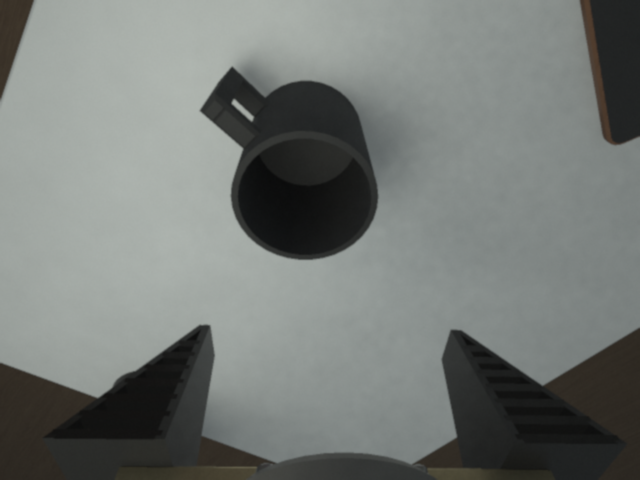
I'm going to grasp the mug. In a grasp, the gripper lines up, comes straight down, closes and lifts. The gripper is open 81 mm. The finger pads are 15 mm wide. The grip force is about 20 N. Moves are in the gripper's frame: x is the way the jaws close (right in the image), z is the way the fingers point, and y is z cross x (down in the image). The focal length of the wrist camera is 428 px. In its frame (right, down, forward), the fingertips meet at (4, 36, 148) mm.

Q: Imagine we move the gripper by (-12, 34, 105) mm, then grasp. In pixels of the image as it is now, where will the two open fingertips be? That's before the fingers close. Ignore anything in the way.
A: (232, 243) and (368, 247)

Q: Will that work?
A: No

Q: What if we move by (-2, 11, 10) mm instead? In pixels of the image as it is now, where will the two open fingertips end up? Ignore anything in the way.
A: (216, 341) and (429, 344)

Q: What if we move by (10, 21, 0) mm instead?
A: (246, 379) and (461, 382)

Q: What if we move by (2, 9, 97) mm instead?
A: (252, 214) and (400, 218)

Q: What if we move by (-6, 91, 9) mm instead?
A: (223, 454) and (389, 456)
